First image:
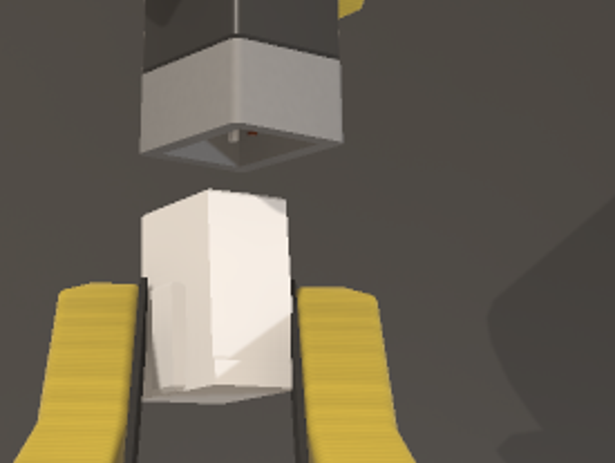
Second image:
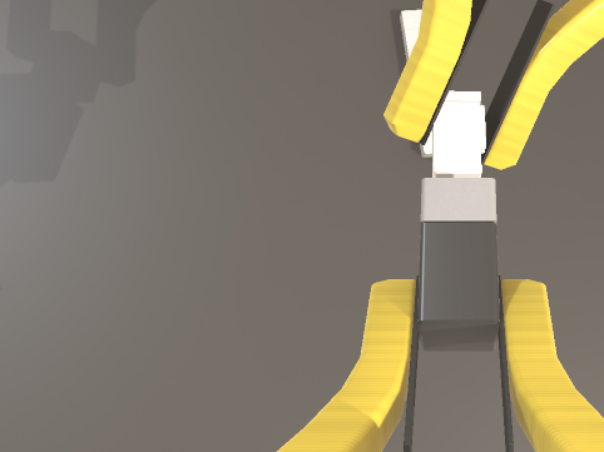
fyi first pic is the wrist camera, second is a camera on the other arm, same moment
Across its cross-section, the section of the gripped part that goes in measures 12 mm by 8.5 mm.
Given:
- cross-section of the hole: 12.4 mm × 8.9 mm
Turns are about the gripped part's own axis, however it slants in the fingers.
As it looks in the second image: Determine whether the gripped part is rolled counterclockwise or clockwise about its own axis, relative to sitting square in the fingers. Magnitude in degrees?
counterclockwise, 32°
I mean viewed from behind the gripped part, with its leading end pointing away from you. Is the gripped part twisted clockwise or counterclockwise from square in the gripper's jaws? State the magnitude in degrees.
clockwise, 32°
